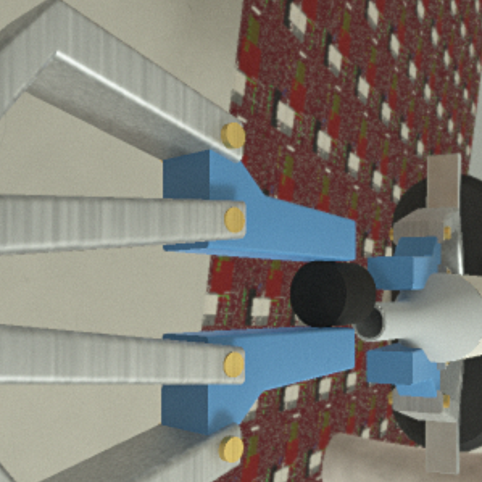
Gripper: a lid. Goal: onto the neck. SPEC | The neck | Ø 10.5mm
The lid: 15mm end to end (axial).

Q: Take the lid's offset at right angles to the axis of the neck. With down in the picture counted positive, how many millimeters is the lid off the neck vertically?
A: -7.4 mm
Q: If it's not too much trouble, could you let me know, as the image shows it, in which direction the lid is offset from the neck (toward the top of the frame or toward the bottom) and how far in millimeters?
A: Toward the top of the frame, 7.4 mm
